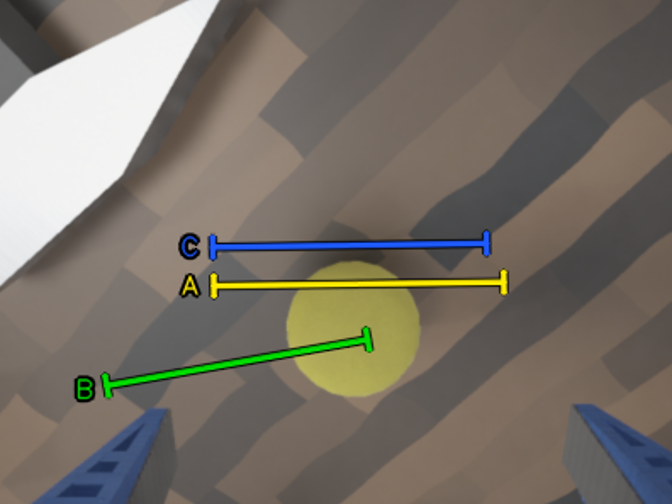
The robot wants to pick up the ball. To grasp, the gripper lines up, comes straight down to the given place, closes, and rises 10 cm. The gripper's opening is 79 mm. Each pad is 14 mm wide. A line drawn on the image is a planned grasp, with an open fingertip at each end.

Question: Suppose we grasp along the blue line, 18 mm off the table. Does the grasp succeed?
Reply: No
